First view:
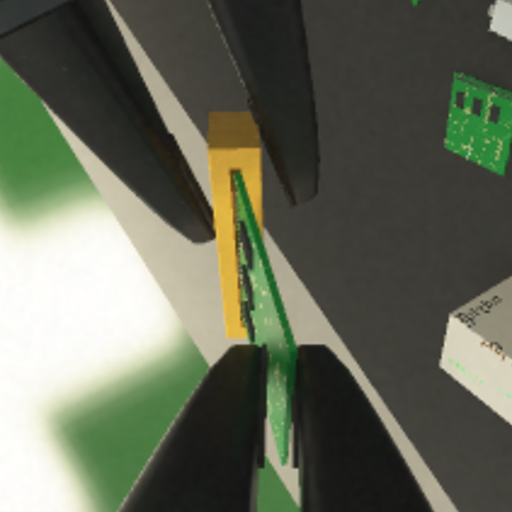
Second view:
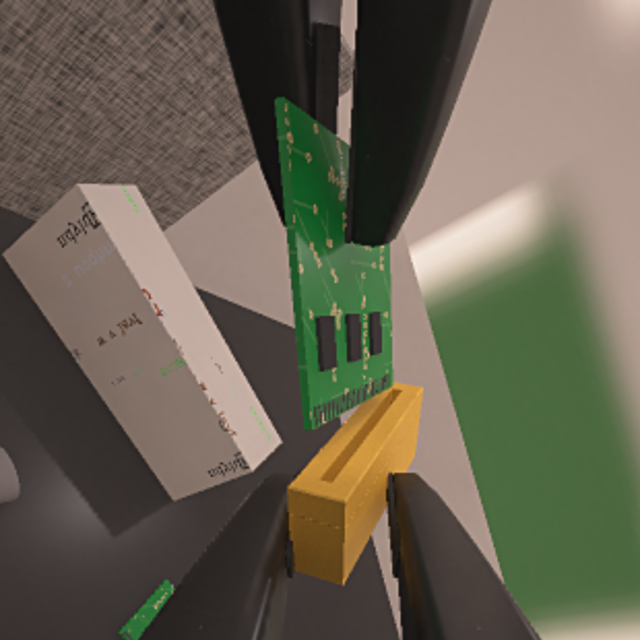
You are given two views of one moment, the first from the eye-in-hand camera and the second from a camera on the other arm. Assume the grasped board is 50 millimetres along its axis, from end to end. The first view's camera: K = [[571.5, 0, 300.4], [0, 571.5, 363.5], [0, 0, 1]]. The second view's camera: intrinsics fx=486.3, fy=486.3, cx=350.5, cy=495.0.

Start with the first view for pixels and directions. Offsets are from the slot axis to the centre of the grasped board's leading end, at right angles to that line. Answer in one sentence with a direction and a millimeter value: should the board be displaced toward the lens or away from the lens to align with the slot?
It should be displaced 7.7 mm away from the lens.
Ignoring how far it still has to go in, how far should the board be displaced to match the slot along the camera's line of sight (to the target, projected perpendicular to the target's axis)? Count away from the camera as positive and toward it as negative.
+7.7 mm
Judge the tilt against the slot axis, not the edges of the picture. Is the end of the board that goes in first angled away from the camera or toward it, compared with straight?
toward
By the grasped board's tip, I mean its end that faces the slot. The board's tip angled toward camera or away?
toward
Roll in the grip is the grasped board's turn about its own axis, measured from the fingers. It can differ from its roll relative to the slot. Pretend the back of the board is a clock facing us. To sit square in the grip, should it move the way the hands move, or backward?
It should move backward, 2°.
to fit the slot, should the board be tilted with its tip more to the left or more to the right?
right
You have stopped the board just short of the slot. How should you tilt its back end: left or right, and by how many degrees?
Left, 10°
